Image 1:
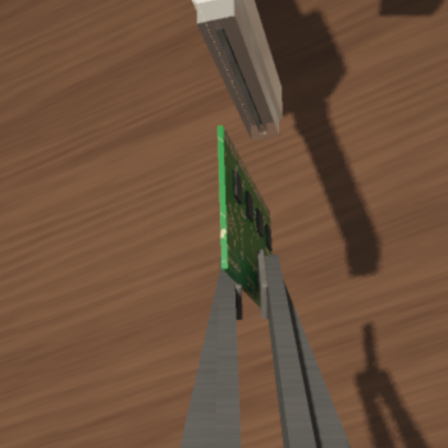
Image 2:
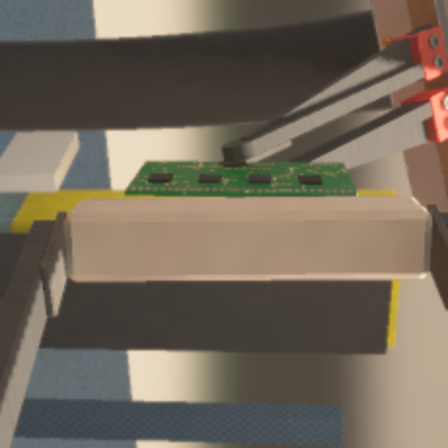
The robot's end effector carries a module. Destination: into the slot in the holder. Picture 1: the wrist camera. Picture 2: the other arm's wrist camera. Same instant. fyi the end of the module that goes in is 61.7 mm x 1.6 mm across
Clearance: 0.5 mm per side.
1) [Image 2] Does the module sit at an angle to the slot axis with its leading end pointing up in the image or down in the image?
Down

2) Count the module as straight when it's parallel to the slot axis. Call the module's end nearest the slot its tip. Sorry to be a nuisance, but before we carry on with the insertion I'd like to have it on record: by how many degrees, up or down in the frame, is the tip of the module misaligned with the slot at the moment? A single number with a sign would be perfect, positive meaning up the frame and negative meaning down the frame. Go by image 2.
-2°

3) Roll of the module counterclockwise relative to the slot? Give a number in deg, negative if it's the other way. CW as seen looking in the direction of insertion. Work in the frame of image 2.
1

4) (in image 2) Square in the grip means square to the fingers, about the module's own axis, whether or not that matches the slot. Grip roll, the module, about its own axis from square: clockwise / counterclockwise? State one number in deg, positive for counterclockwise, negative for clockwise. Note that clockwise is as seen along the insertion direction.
15

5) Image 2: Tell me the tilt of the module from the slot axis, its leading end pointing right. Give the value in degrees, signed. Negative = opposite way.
-2

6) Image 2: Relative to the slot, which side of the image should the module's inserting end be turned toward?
Right

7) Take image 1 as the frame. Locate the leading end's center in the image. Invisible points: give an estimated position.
[247, 174]

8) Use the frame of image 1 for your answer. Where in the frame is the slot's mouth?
[244, 89]

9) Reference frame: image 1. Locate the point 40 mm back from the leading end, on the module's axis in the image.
[252, 289]

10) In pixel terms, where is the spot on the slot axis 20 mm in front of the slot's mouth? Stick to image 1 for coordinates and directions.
[245, 141]

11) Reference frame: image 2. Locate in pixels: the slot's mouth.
[245, 221]

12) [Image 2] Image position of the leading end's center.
[240, 194]

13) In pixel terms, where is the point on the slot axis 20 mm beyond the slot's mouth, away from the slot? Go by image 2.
[243, 204]

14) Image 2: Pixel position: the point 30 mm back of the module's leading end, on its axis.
[242, 172]

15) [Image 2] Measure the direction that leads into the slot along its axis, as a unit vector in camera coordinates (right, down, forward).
[-0.04, 0.24, -0.97]

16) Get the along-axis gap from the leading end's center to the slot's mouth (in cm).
3.18 cm

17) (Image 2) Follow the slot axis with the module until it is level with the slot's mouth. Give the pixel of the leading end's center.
[241, 221]

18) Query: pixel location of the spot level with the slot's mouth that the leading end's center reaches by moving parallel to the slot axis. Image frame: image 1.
[245, 90]

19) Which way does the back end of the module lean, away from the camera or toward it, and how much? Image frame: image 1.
Toward the camera, 2 degrees.

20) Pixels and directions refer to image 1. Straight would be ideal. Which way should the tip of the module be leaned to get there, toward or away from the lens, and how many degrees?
Toward the lens, 2°
